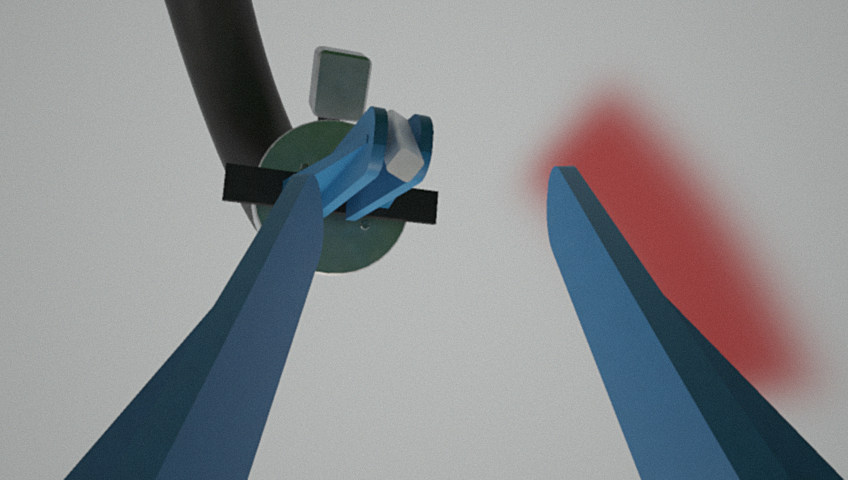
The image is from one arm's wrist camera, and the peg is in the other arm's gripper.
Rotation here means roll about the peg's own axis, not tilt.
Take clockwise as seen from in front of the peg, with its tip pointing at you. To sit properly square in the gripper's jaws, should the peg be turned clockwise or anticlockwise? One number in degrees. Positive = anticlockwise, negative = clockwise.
+24
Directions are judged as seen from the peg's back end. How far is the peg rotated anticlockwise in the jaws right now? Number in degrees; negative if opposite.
+24
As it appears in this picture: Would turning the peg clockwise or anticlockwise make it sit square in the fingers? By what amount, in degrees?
Anticlockwise, 24°
